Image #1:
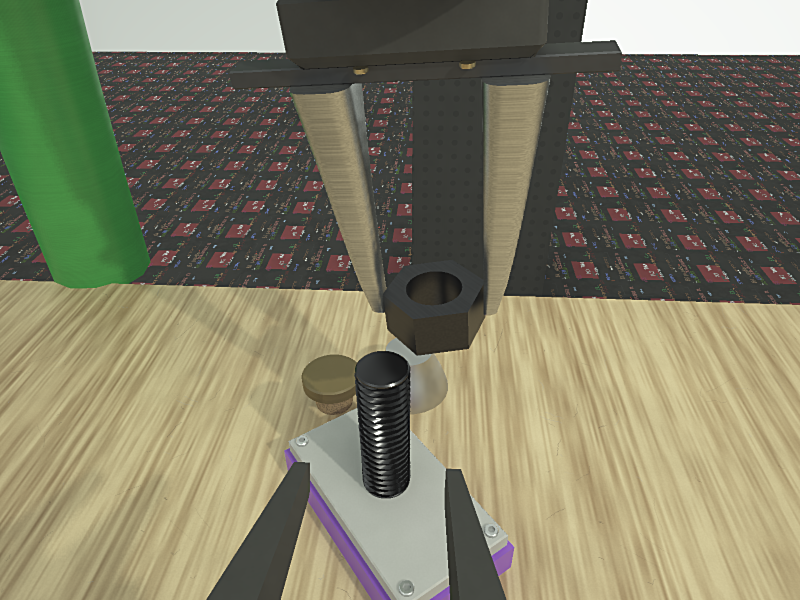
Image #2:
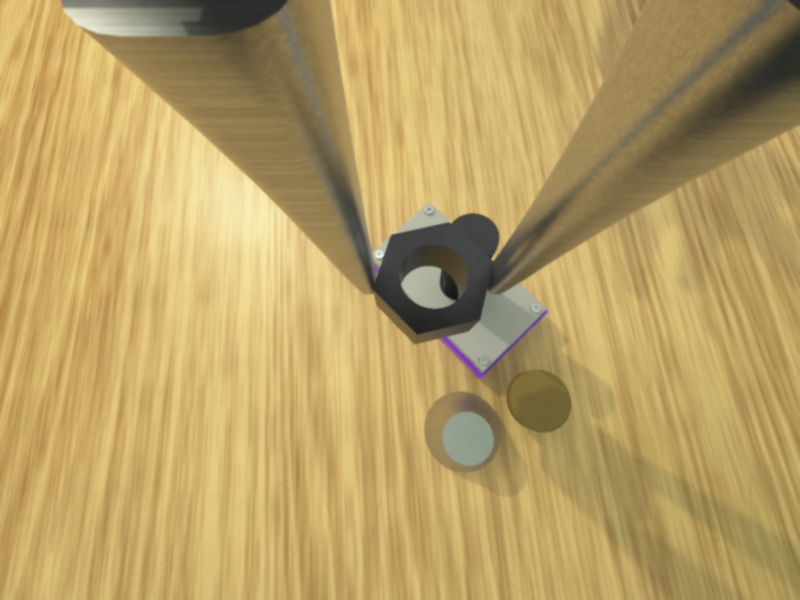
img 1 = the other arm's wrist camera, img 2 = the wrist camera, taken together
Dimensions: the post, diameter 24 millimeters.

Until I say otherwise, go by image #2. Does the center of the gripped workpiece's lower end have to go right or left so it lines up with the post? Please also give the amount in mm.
Right, 12.9 mm
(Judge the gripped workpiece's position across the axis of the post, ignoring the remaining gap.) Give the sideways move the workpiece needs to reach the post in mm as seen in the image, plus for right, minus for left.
+12.9 mm
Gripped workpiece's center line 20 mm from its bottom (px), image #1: (433, 288)
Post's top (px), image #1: (382, 367)
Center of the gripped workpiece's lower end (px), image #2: (429, 293)
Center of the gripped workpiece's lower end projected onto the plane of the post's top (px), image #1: (436, 331)
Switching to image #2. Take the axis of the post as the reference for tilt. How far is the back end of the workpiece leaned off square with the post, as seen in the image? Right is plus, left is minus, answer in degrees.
3°
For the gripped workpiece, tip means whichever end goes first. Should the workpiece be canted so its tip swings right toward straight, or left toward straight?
Right
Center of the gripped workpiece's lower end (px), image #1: (436, 324)
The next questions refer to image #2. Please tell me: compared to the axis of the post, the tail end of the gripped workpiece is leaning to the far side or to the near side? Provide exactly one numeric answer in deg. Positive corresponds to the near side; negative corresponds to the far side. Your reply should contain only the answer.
-4
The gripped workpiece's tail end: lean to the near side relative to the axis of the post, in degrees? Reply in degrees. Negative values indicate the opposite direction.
-4
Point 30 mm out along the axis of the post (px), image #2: (485, 199)
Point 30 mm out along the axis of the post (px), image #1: (380, 309)
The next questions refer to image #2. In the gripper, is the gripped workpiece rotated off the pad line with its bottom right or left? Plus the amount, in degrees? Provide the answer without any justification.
0 degrees
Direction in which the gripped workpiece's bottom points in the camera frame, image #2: [0.00, 0.29, 0.96]
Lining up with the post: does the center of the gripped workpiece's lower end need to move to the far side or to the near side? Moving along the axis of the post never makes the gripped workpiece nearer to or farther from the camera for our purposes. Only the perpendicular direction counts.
Far side
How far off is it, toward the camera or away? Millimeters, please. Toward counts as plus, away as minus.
+31.1 mm
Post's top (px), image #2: (473, 236)
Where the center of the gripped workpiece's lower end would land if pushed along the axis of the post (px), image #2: (428, 296)
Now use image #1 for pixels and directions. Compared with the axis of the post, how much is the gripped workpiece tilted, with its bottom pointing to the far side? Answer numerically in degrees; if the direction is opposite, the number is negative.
3
